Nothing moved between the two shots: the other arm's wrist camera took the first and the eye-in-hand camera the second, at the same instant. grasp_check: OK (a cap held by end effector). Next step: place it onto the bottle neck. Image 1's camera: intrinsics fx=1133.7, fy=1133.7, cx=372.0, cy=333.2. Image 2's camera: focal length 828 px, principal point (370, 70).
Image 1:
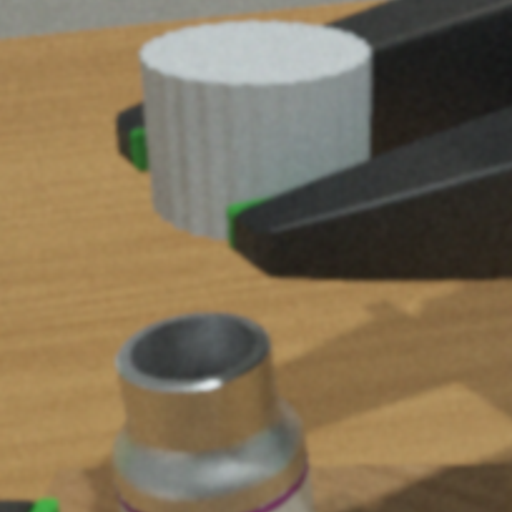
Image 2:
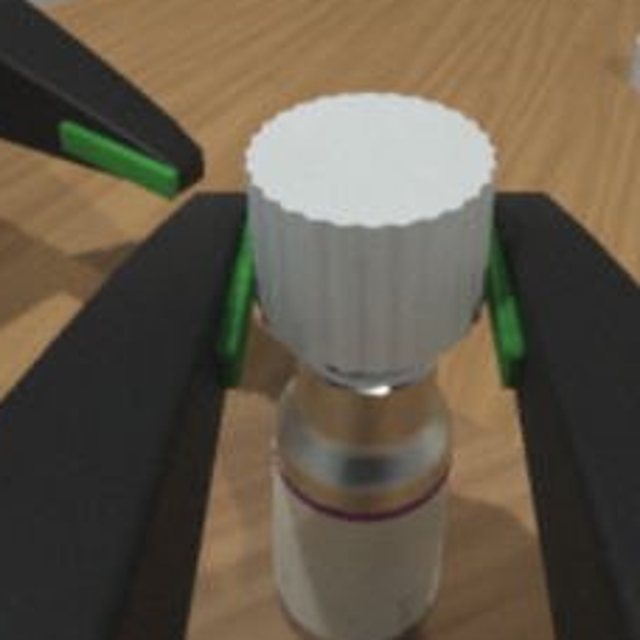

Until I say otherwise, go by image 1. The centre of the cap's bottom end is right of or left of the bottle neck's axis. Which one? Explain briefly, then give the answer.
Bottom at (261, 197), bottle neck at (193, 347)
Gap along the axis ≈ 18.3 mm
Pushed straight on, it lands at (276, 321)
Its miss has a component of 85.5 px right
Scale that way ≈ 7.45 px/mm
Offset = 85.5 / 7.45 = 11.5 mm
Final answer: right
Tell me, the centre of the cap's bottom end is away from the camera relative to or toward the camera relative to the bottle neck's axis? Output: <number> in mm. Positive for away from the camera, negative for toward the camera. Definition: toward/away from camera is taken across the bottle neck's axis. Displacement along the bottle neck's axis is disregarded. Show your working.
Image 1: bottom at (261, 197), bottle neck at (193, 347)
Image 2: bottom at (370, 286), bottle neck at (368, 337)
Let g be the gap along the axis, d the offset away from image 1's camera, and s the offset to the right in image 1
s ≈ 11.5 mm
In image 1 it looks 17.8 mm out along the axis: 0.88 g + 0.48 d - 0.02 s = 17.8
In image 2 it looks 0.0 mm across the axis (right is positive): 0.94 d - 0.35 s = 0.0
Solving: g = 18.2 mm, d = 4.3 mm
Final answer: +4.3
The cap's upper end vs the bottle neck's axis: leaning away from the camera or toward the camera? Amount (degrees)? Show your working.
Bottom at (261, 197)
10 mm back along its center line: (258, 123)
If it were straight, that would be at (252, 123)
The difference has a component of 0.4 px toward the camera
At about 2.57 px/mm, that's 0.4 / 2.57 = 0.2 mm
Its upper end leans asin(0.2 / 10) = 1° that way, so its bottom points away from the camera
Final answer: toward, 1°
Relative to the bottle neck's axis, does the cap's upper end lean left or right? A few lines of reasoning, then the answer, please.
Bottom at (261, 197)
10 mm back along its center line: (258, 123)
If it were straight, that would be at (252, 123)
The difference has a component of 6.0 px right
At about 8.0 px/mm, that's 6.0 / 8.0 = 0.8 mm
Its upper end leans asin(0.8 / 10) = 5° that way, so its bottom points left
Final answer: right
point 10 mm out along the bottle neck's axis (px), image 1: (182, 280)
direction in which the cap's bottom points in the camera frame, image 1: [-0.01, 0.87, 0.49]
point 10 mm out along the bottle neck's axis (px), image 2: (371, 280)
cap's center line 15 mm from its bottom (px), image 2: (370, 182)
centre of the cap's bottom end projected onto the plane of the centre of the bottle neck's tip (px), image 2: (364, 401)
